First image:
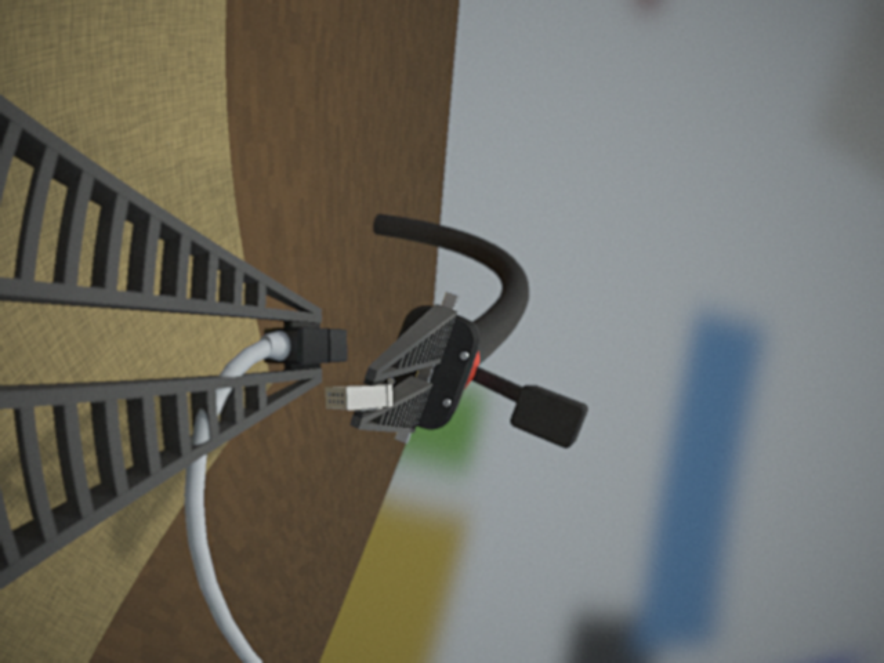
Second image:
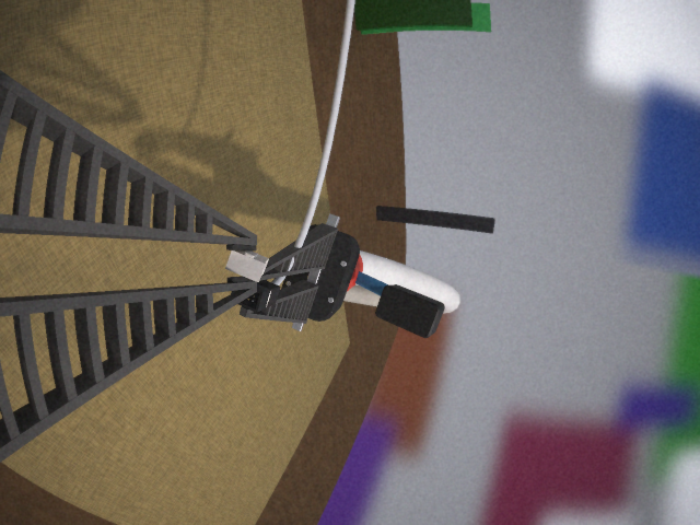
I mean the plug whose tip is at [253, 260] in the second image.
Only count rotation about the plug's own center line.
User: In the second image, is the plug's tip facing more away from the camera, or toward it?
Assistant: away
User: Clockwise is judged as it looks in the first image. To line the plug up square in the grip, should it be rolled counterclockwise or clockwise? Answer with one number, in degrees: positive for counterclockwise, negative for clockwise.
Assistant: -22
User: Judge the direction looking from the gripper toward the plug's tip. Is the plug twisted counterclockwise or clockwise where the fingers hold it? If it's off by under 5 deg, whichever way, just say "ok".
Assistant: clockwise
